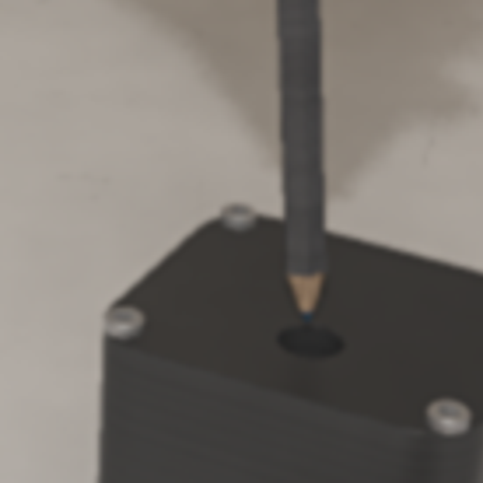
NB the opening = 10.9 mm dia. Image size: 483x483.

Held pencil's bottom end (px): (307, 321)
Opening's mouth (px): (311, 340)
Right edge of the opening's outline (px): (344, 343)
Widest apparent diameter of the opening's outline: 67 px
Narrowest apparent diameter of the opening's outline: 33 px
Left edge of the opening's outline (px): (278, 336)
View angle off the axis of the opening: 60°
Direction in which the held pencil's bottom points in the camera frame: [0.05, 0.88, 0.48]
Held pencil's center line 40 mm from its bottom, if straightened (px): (332, 88)
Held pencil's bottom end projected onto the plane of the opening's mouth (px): (305, 341)
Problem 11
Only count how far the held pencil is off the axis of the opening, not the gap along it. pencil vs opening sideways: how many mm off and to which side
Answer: 1.0 mm, left
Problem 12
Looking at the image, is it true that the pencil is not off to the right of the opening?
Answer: Yes
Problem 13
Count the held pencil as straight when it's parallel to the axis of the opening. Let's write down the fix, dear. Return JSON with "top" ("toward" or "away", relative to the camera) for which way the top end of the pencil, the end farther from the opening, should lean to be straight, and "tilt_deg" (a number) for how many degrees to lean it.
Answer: {"top": "toward", "tilt_deg": 6}
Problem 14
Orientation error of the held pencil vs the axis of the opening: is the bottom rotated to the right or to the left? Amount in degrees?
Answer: Right, 7°
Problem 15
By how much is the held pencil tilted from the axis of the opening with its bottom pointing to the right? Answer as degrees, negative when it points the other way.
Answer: 7
